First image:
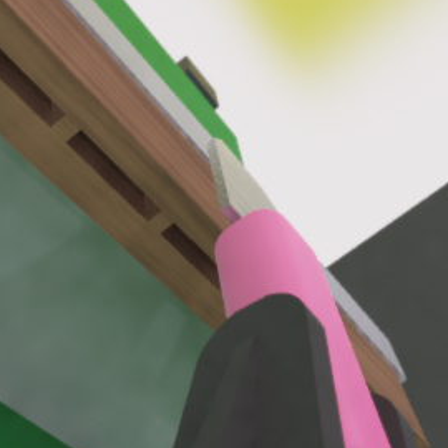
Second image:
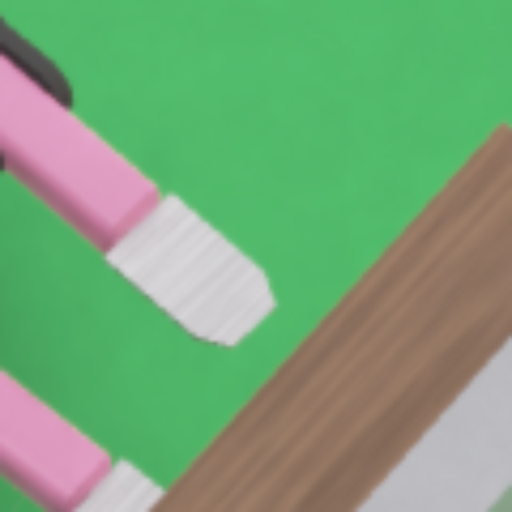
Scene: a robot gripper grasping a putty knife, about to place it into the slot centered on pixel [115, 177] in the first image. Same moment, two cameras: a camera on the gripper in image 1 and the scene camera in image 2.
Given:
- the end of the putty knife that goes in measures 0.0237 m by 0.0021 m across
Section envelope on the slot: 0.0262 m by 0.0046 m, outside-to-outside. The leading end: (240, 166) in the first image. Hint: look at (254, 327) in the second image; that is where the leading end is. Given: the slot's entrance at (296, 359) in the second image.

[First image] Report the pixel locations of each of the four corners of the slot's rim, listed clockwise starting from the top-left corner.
(65, 142), (81, 129), (162, 210), (147, 221)
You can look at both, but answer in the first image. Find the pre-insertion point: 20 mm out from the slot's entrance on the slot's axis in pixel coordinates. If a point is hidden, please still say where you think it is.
(119, 223)
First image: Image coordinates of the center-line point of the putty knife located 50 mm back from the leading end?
(276, 288)
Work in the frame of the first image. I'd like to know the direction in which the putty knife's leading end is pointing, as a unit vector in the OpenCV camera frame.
[-0.19, -0.59, 0.78]
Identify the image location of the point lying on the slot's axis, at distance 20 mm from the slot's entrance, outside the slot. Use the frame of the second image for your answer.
(233, 311)
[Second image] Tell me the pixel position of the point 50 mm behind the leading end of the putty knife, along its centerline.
(100, 195)
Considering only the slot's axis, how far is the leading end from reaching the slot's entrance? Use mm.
7.9 mm
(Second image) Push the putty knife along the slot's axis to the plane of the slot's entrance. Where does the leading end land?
(279, 346)
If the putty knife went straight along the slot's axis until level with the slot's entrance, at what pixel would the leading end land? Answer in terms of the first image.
(235, 150)
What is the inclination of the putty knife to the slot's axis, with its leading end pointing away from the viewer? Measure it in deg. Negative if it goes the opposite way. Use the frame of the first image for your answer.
+3
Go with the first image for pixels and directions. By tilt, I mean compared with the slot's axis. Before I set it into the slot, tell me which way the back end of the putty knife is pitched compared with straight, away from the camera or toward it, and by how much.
Toward the camera by 3°
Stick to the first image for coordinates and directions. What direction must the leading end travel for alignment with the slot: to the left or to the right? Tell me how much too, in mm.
left, 27.5 mm
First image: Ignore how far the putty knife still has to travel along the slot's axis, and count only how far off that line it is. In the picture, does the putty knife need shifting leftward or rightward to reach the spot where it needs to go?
It needs shifting leftward.
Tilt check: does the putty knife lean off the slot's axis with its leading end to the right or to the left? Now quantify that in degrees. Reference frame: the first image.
right, 1°
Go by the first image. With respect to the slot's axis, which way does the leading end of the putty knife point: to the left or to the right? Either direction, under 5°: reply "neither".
neither
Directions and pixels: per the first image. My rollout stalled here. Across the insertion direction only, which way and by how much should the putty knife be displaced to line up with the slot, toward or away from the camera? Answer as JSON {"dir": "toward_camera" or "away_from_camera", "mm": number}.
{"dir": "away_from_camera", "mm": 1.7}
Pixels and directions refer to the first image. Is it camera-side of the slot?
Yes.
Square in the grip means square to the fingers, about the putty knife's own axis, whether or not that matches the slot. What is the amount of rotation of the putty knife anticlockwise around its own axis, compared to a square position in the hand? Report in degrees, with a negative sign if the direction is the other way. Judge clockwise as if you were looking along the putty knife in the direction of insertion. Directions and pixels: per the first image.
0
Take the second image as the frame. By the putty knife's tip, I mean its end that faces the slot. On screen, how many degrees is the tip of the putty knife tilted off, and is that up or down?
3°, down
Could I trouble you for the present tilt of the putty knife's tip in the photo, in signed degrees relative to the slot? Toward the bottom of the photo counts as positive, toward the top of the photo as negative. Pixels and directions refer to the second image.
+3°
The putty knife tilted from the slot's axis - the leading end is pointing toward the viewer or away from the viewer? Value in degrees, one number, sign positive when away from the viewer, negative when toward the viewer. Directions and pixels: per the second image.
-1
